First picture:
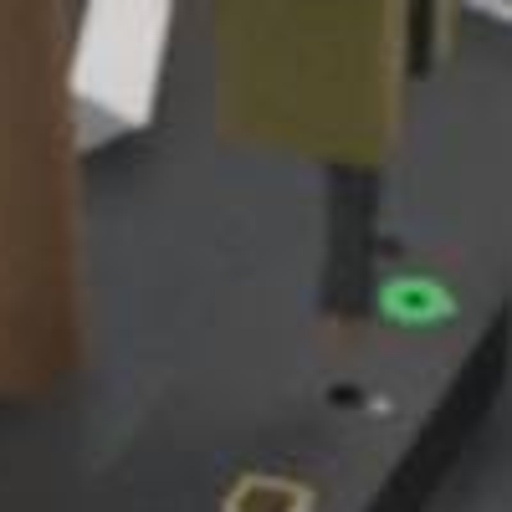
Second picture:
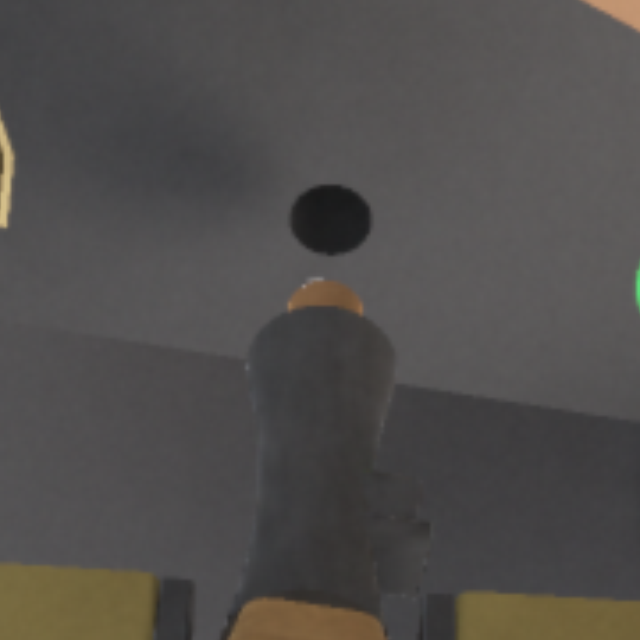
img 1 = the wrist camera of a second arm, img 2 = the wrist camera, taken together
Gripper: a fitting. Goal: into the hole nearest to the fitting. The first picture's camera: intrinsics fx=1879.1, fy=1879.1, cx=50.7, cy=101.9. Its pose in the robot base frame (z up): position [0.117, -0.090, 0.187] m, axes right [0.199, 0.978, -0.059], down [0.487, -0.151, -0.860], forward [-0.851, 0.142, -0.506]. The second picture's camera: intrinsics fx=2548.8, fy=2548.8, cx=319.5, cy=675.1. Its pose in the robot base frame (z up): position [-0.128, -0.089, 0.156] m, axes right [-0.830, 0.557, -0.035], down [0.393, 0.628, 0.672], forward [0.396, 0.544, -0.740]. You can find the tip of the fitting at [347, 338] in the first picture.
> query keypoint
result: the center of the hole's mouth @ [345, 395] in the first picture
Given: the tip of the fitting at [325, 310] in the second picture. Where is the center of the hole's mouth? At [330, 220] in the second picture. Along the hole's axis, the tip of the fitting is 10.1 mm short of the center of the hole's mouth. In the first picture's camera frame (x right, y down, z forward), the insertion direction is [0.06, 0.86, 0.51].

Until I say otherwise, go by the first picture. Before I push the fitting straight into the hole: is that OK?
Yes. It's lined up and straight, so slide it straight in.
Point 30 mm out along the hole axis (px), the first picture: [350, 216]
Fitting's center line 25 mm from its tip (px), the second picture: [309, 579]
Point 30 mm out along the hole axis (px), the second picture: [312, 518]
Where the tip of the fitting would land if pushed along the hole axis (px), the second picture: [330, 220]
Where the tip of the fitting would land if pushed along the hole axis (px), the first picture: [345, 395]
